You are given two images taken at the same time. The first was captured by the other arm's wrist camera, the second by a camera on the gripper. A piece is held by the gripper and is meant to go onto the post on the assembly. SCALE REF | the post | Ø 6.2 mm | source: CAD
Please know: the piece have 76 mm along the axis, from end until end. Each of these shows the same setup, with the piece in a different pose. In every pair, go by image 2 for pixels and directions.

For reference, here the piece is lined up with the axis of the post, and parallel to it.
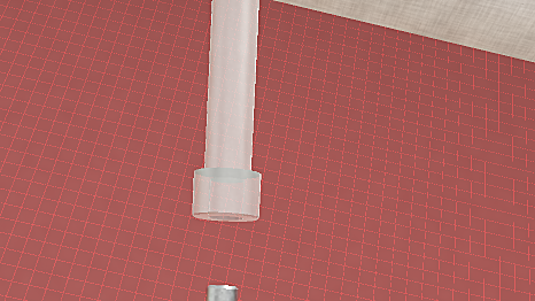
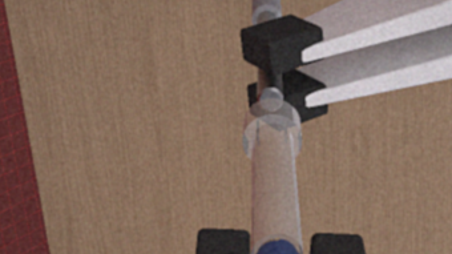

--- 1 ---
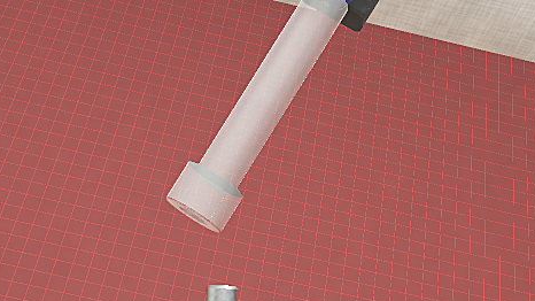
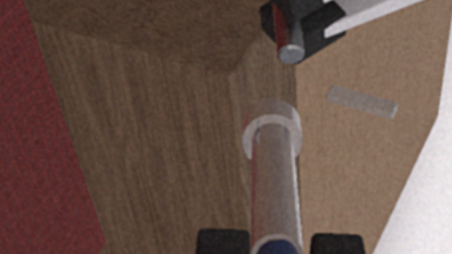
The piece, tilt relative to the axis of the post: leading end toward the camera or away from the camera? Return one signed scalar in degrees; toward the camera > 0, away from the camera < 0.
-29
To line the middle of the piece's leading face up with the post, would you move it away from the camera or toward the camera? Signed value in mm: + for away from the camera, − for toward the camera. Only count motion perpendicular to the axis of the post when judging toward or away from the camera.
-6
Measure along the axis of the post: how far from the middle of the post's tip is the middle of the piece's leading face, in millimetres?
14 mm
